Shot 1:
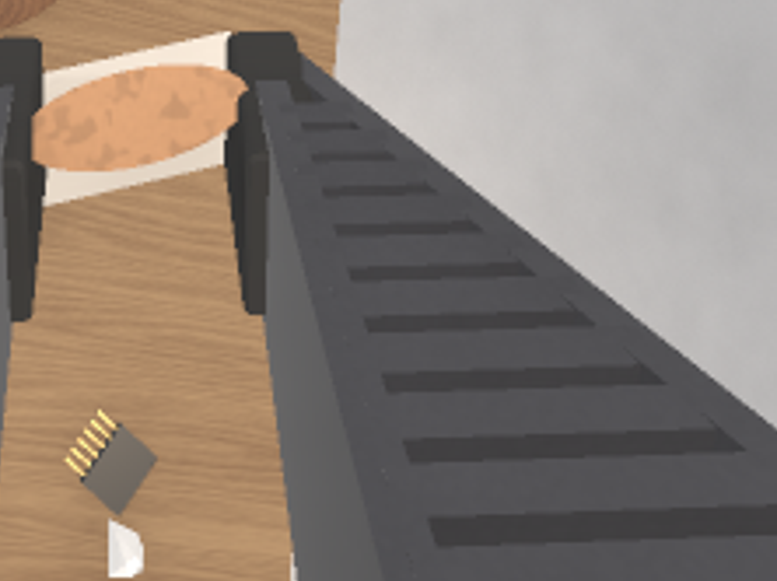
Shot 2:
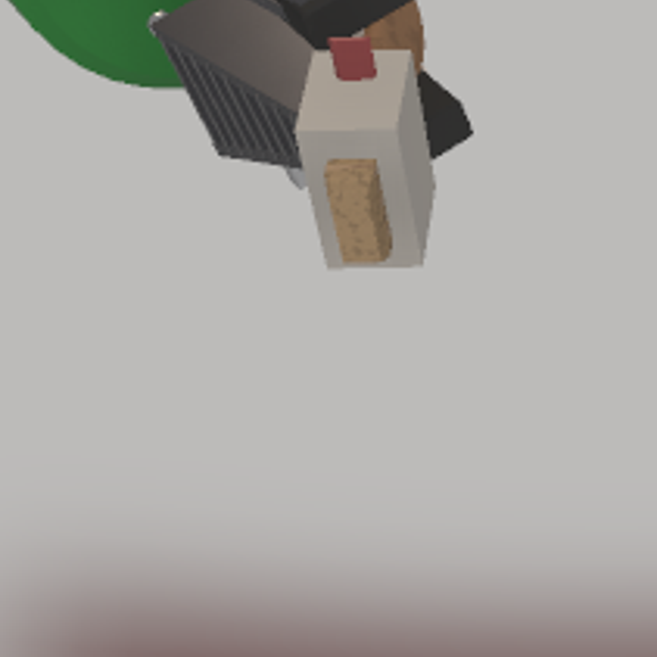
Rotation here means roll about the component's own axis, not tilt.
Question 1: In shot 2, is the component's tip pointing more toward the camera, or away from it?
toward
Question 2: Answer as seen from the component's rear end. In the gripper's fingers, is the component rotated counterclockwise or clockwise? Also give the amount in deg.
counterclockwise, 11 deg
